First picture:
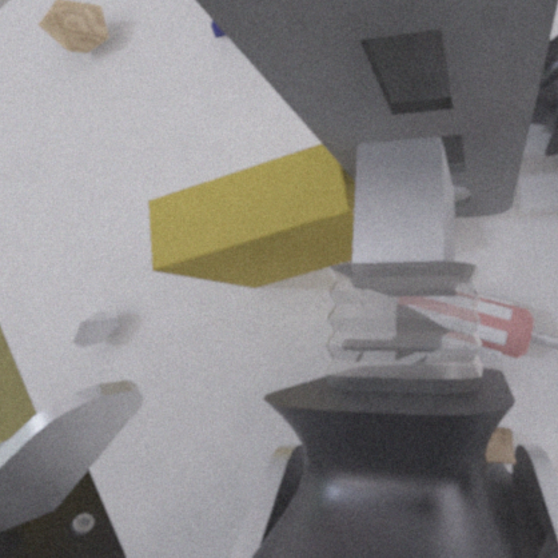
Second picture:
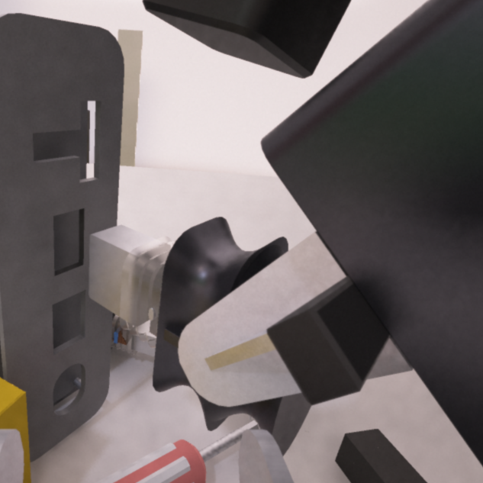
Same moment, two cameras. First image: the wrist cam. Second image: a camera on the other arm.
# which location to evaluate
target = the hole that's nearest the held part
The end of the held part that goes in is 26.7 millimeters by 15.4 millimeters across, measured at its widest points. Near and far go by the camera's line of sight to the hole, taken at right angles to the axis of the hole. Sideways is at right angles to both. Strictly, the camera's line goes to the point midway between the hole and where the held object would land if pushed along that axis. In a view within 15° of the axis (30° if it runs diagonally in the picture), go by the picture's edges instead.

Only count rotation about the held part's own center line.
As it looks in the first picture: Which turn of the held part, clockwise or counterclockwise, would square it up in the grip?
Clockwise

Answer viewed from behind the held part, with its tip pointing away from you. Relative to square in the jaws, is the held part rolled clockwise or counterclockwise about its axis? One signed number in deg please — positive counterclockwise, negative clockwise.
+11
